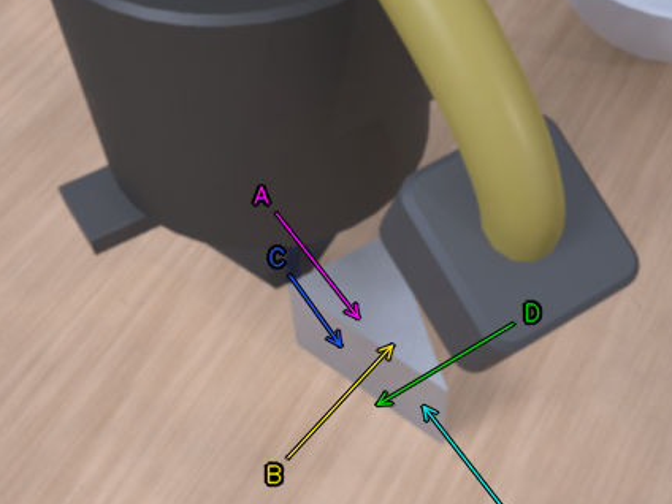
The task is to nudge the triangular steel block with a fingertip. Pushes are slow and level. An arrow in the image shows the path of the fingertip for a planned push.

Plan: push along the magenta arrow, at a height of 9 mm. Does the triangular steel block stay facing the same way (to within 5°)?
Yes.

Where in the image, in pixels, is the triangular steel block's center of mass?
(374, 330)

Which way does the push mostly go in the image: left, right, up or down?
down

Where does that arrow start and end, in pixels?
From (276, 213) to (358, 317)
